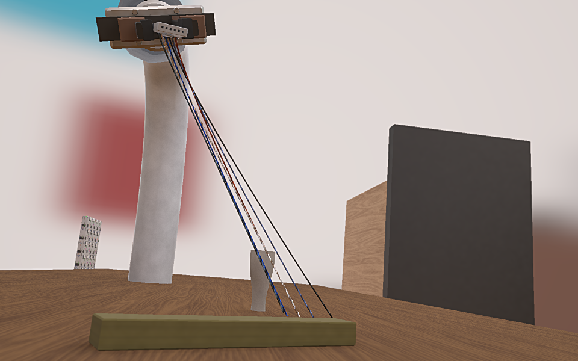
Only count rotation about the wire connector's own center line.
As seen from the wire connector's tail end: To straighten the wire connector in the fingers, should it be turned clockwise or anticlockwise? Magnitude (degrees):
15 deg clockwise

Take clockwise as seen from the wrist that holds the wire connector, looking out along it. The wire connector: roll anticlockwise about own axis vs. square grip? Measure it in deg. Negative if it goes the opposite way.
15

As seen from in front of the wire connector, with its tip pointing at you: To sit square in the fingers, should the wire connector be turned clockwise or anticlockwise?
anticlockwise

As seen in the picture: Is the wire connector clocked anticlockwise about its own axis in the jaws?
no
